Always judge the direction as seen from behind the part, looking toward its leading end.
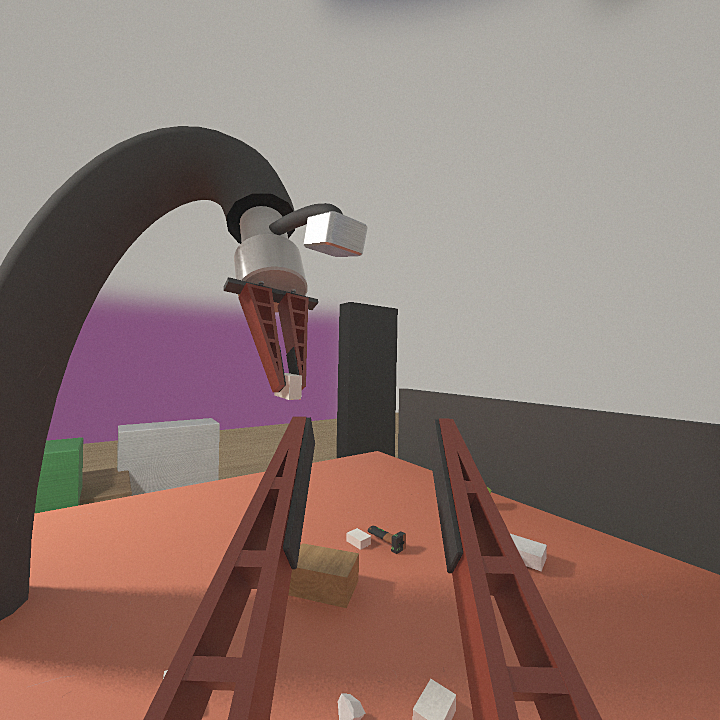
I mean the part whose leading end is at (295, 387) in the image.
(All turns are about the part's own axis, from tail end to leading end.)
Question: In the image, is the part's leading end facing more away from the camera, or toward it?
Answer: Toward
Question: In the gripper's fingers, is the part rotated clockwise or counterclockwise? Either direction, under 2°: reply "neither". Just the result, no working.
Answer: Clockwise
